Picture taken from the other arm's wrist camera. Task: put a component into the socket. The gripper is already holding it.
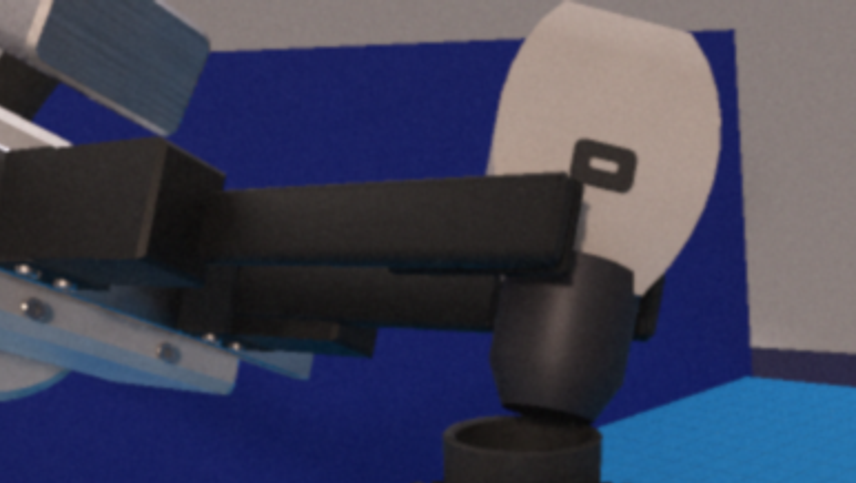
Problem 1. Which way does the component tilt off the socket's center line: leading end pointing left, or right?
left
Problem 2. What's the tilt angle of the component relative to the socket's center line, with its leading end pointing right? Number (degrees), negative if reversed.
-10
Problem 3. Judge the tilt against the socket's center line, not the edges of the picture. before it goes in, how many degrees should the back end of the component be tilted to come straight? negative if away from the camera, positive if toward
+21°
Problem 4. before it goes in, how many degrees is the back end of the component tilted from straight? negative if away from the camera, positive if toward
-21°
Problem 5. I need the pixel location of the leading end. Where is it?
(547, 414)
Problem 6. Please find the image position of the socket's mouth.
(522, 432)
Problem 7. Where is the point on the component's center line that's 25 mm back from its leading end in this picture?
(576, 264)
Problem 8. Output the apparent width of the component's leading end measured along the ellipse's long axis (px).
94
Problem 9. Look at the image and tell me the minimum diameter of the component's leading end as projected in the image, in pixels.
13
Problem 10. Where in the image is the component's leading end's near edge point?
(551, 408)
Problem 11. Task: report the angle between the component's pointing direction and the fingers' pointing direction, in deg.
90
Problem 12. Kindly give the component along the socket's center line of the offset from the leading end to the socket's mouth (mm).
3
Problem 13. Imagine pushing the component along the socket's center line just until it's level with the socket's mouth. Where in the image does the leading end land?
(547, 433)
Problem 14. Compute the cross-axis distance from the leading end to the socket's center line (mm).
4
